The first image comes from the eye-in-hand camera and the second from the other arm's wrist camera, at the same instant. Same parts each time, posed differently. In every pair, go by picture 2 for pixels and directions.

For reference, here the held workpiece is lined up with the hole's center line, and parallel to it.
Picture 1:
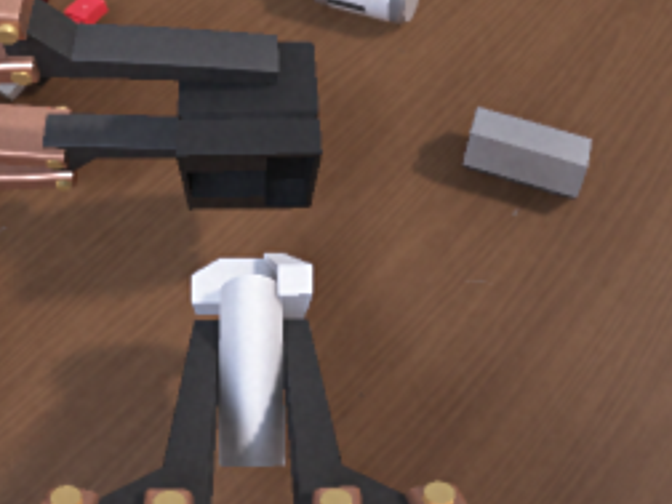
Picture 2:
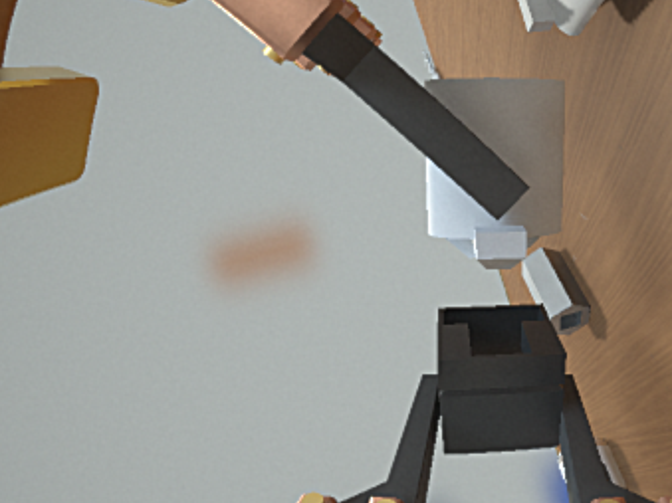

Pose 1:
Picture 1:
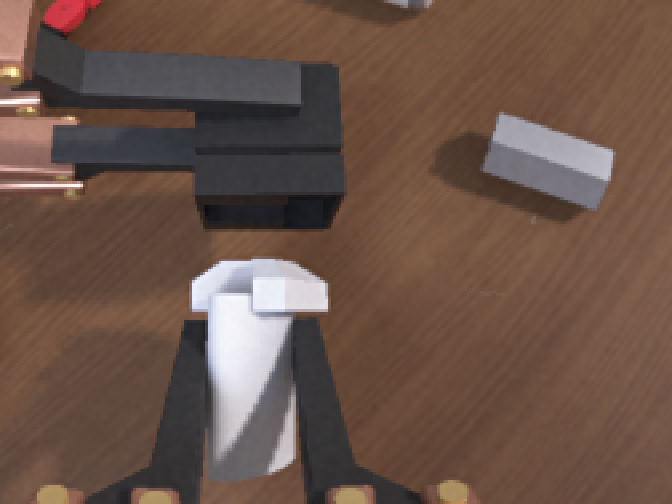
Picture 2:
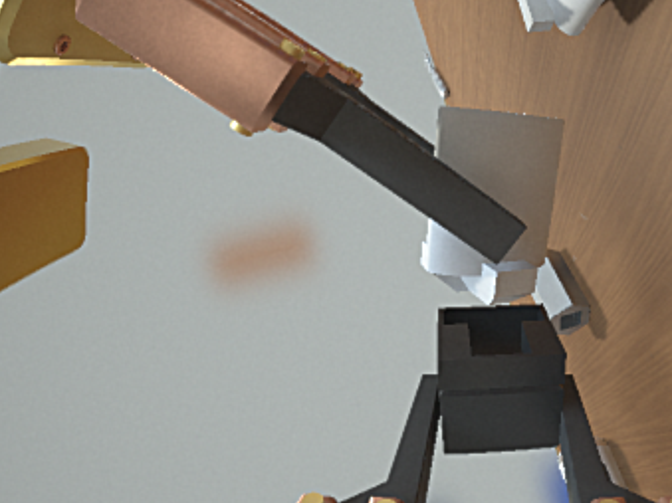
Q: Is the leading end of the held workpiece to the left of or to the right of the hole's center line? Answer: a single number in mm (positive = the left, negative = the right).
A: 3

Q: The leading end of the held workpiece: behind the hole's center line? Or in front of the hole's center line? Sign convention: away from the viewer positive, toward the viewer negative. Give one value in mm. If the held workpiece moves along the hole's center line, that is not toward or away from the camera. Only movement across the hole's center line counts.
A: -3
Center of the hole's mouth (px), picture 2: (496, 328)
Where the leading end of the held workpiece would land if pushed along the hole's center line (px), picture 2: (485, 334)

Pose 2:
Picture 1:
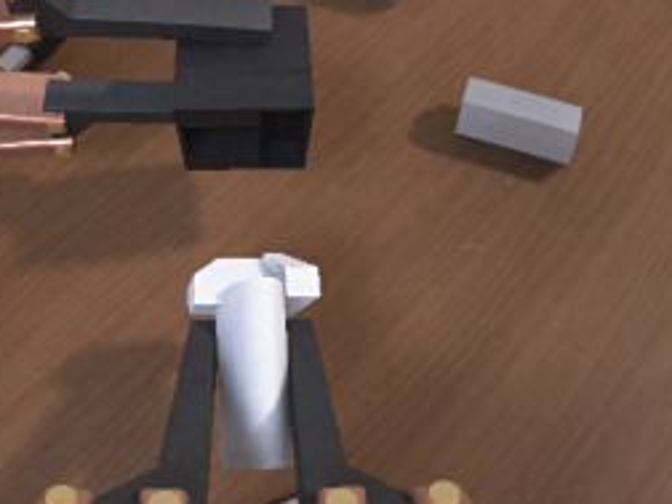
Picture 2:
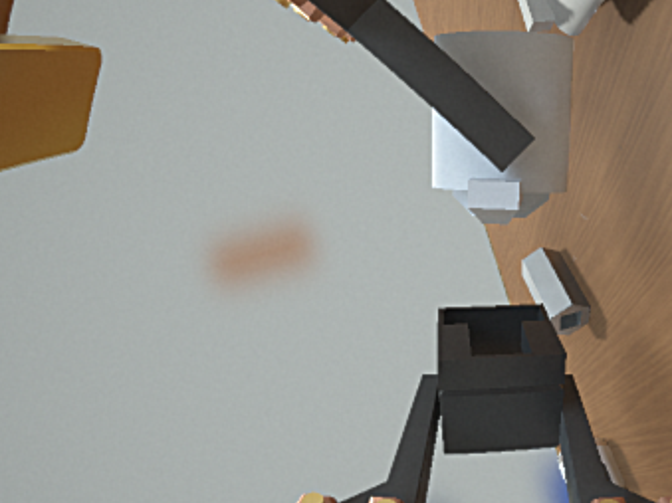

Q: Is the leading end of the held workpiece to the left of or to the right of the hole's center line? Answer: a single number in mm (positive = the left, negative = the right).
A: 0

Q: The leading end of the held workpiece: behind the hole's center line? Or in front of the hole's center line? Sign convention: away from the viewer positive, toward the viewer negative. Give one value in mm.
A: 0
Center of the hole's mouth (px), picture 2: (496, 328)
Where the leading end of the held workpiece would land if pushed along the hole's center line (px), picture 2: (497, 328)
